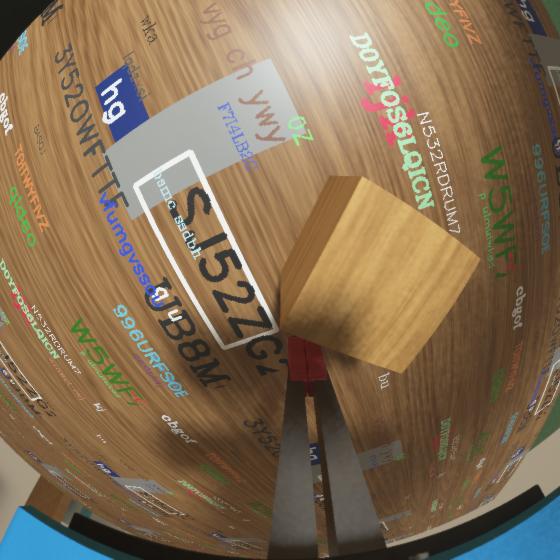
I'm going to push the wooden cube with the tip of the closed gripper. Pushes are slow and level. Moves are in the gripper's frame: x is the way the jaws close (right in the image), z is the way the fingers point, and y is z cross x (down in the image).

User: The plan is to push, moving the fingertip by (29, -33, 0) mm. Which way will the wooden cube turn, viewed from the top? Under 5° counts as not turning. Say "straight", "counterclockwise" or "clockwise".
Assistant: counterclockwise

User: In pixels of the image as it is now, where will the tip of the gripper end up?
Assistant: (369, 282)
